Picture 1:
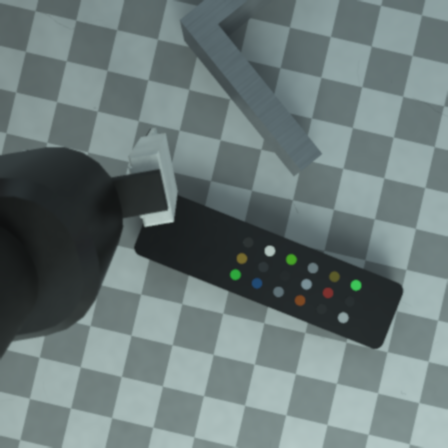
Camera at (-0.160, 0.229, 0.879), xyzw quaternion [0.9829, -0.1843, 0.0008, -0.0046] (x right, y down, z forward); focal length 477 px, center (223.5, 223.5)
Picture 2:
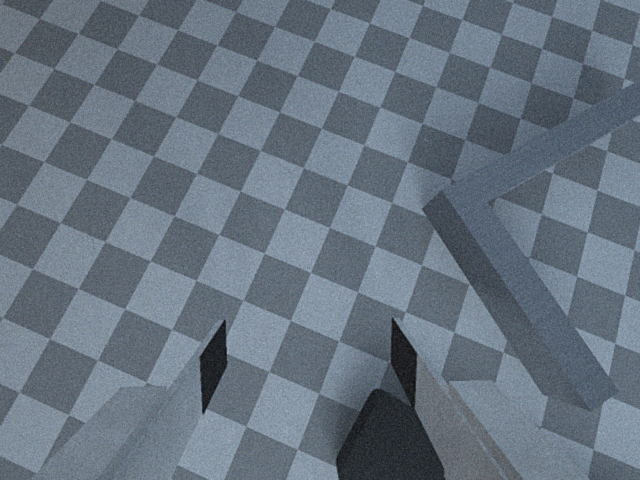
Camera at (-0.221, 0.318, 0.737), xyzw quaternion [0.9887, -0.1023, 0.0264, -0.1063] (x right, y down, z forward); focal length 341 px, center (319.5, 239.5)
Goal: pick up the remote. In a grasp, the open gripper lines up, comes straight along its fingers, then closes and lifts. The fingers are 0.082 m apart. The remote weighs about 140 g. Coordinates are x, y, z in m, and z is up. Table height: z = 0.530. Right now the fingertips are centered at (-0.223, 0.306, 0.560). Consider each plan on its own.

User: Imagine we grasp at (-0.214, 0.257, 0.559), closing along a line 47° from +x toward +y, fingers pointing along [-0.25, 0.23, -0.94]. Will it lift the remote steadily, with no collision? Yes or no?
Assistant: No

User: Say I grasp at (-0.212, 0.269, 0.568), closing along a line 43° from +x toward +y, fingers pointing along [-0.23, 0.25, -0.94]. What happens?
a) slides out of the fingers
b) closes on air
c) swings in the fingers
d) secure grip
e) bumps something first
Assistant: b

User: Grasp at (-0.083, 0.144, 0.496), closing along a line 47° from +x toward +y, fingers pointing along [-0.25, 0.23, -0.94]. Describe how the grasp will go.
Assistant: A finger hits the table on the way in.

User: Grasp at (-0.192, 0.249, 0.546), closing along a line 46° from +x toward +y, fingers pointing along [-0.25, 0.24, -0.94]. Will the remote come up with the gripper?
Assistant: Yes.

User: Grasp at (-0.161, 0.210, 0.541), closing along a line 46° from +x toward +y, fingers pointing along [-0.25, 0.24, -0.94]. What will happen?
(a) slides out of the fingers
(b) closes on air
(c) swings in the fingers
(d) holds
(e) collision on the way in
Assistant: d

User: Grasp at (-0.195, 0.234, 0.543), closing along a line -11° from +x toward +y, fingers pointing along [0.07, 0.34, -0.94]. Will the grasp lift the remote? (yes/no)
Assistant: no

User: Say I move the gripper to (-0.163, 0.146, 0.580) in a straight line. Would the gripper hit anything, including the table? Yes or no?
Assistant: No

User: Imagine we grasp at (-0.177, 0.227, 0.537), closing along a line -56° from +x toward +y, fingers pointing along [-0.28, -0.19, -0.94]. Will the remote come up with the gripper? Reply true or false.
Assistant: false

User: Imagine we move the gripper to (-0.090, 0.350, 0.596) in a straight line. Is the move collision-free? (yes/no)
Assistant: yes

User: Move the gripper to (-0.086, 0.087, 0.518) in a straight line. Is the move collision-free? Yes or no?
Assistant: No

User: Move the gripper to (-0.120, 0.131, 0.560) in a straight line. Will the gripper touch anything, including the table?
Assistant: No
